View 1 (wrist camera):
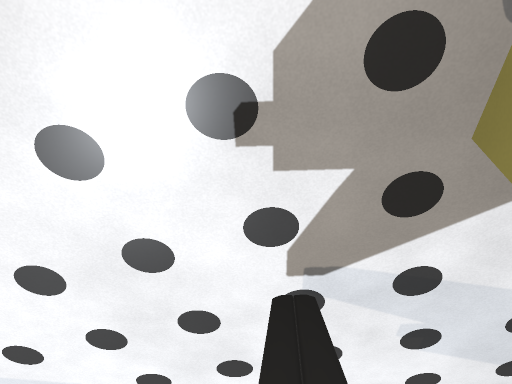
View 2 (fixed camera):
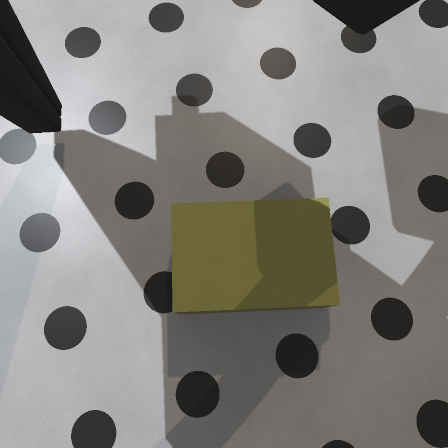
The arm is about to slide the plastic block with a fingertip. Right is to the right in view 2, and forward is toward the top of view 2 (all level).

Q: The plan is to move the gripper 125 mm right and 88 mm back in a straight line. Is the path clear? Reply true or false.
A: false
